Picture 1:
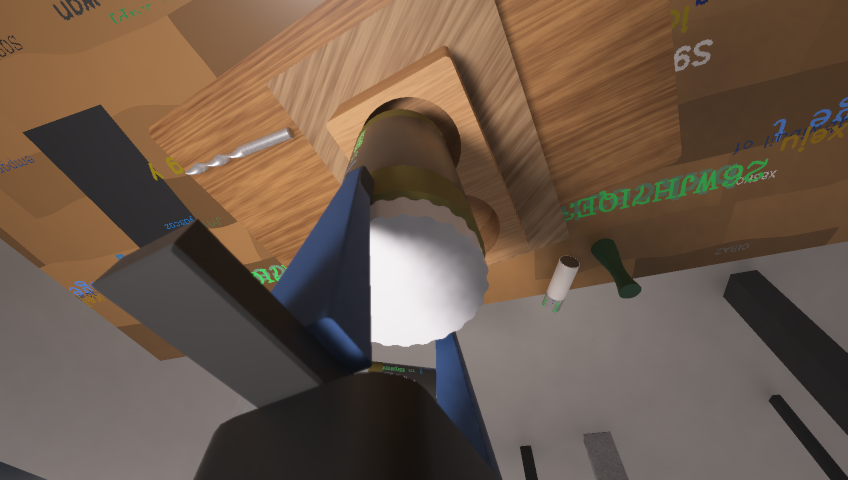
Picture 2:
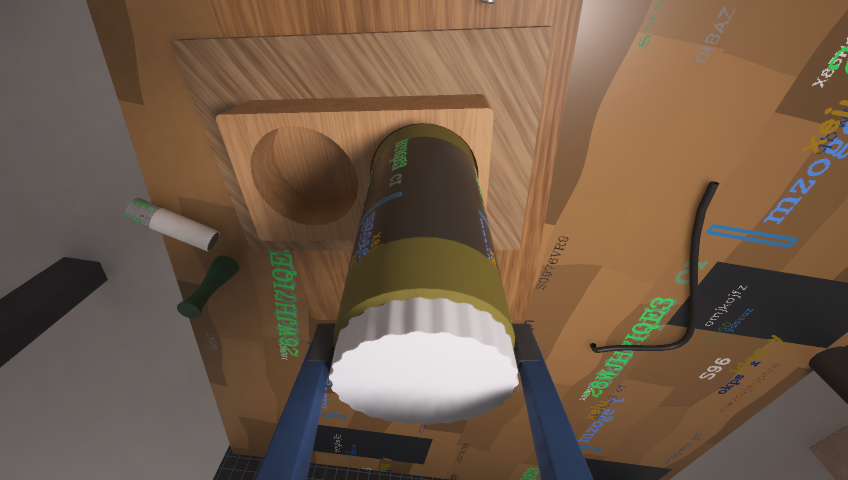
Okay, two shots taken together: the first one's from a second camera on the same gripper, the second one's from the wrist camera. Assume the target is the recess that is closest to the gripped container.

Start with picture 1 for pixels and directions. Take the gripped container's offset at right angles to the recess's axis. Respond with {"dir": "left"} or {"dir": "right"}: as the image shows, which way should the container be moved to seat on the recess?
{"dir": "right"}
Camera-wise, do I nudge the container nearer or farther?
nearer
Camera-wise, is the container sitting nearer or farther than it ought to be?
farther
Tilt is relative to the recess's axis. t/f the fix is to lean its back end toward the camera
false
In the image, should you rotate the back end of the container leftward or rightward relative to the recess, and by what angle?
Leftward, 3.9°
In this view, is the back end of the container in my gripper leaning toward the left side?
No
